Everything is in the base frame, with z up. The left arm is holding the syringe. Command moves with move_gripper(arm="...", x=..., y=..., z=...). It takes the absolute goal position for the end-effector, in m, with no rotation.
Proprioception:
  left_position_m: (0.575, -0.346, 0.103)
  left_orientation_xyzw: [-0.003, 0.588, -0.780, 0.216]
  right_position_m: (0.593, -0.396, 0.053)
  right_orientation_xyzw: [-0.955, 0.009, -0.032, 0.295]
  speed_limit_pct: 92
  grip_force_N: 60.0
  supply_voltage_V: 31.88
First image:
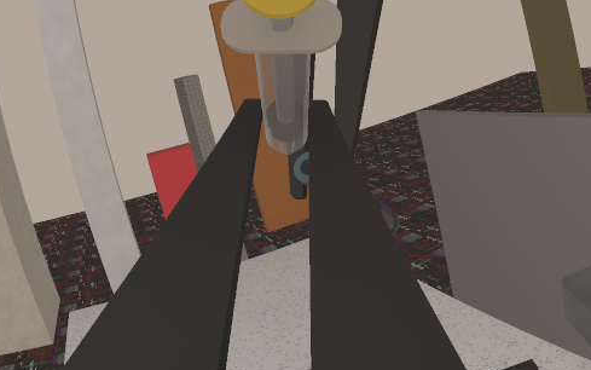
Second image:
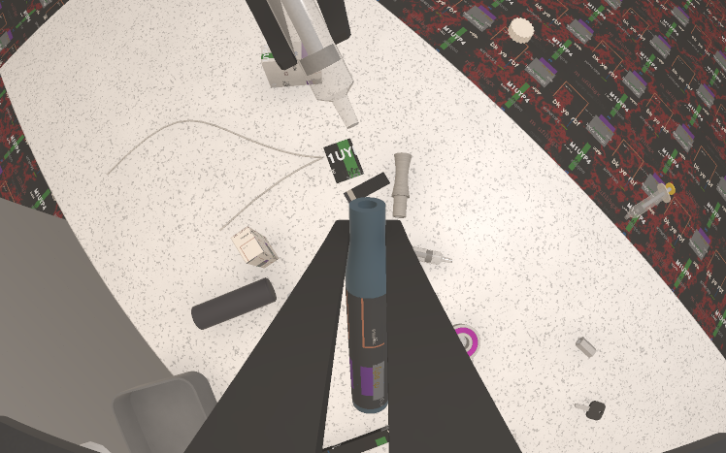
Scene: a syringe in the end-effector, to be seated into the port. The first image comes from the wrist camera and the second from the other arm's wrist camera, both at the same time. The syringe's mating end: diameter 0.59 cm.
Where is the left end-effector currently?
(0.575, -0.346, 0.103)
